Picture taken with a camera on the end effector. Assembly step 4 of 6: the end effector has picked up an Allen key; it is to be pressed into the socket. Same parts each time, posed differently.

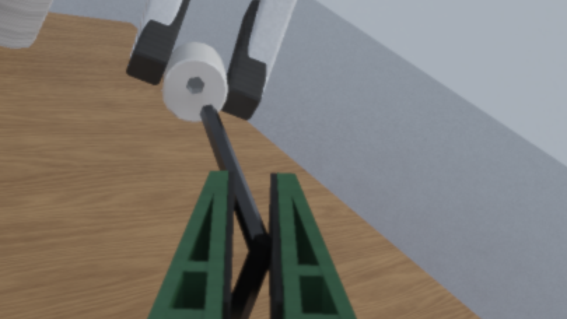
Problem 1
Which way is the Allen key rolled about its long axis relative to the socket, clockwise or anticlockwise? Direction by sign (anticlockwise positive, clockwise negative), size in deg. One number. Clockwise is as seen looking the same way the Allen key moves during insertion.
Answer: 0

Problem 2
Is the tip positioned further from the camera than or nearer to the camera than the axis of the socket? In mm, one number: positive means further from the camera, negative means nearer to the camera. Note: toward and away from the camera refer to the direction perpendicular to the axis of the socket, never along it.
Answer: +4.3

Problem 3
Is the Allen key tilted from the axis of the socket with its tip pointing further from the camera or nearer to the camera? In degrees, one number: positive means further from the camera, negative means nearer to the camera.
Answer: -6

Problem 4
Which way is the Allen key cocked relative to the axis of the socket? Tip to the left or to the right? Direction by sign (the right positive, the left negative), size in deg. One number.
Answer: -7
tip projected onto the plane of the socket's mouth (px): [207, 104]

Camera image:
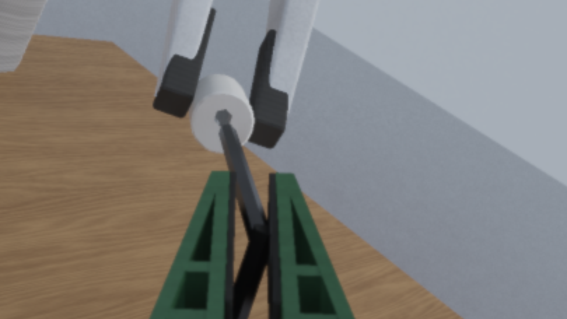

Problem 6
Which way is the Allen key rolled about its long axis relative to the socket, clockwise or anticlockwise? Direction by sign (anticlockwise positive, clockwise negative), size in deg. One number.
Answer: 0

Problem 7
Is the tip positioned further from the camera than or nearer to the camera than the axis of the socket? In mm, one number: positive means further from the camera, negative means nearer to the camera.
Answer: 0.0

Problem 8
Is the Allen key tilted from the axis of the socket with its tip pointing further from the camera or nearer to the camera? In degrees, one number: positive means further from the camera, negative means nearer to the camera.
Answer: 0

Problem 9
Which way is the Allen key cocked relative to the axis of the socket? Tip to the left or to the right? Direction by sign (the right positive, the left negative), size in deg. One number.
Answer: 0
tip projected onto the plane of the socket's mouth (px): [223, 118]

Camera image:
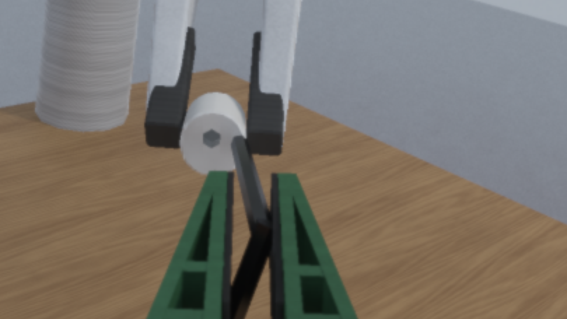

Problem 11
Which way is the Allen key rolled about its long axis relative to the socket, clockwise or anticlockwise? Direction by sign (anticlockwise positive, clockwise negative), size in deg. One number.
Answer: -20

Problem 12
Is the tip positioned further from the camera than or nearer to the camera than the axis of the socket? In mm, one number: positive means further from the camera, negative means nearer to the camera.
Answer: +0.3

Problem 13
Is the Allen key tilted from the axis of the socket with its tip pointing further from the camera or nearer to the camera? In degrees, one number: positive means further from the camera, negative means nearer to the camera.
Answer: +3

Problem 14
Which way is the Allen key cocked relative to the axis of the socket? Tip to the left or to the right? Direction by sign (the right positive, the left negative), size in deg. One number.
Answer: -4
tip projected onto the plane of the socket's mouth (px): [239, 142]

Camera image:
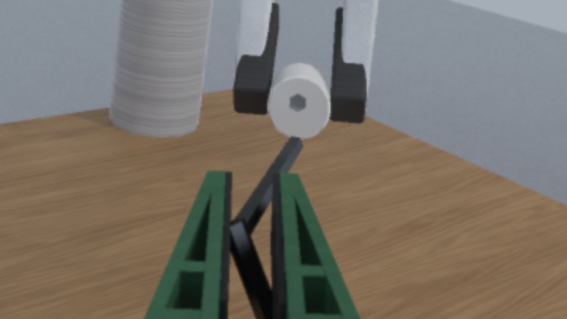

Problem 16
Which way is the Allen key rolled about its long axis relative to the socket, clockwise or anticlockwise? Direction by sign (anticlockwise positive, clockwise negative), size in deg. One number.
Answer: +23

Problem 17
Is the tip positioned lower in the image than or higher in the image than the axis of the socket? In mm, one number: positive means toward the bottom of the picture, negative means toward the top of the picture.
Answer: +6.3

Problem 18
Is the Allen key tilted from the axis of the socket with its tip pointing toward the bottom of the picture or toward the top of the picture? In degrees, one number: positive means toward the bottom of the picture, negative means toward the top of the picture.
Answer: 0

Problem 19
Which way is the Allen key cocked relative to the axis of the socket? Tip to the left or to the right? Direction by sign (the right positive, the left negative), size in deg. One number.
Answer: +8
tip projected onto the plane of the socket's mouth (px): [295, 131]

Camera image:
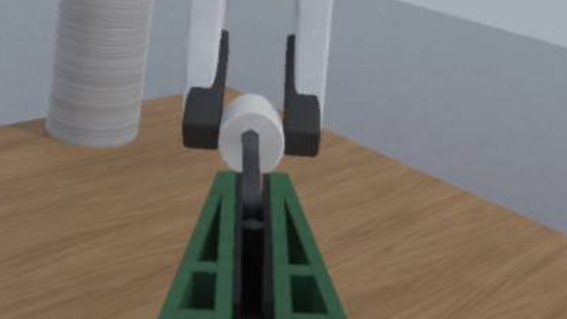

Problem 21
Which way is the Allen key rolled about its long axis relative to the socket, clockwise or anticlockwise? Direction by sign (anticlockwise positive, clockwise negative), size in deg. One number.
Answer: 0

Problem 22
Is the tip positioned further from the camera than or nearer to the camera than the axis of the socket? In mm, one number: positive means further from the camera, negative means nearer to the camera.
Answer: 0.0

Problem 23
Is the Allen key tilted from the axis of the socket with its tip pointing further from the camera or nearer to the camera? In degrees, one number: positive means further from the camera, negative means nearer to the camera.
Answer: 0

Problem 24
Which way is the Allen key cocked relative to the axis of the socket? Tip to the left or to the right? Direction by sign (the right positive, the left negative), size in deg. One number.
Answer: 0
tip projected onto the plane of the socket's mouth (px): [250, 138]

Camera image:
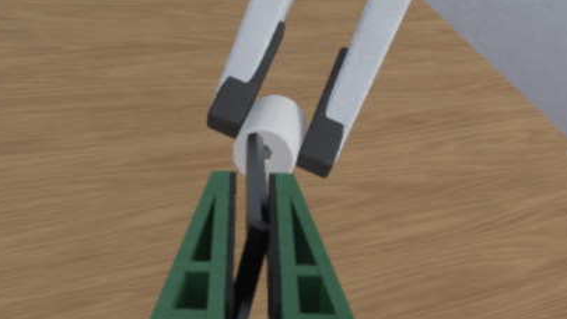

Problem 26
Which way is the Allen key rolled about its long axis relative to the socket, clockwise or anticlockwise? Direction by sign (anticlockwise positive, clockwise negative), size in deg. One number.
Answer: +3

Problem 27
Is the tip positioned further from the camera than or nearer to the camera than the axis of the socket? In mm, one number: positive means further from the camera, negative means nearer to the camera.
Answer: -5.6

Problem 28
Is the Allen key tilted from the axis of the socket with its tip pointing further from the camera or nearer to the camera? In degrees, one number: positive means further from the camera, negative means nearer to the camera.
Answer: +17

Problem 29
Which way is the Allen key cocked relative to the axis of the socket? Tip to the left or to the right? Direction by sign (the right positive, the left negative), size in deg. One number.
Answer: -7
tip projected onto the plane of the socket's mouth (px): [260, 126]

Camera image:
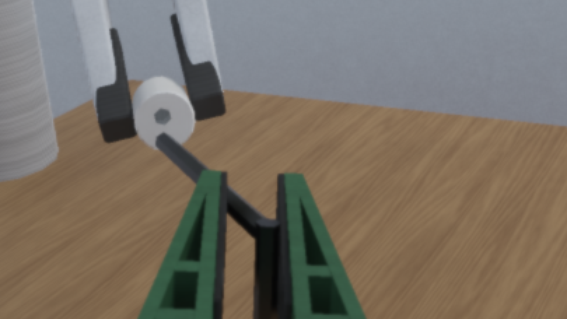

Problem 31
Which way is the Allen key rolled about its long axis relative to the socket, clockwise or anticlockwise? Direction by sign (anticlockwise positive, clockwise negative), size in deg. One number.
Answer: -16

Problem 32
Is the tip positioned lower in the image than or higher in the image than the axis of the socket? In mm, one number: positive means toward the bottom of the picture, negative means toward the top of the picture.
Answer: -0.1

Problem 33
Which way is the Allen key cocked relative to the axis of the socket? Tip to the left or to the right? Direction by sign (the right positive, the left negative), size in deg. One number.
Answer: -13
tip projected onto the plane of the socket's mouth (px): [156, 116]
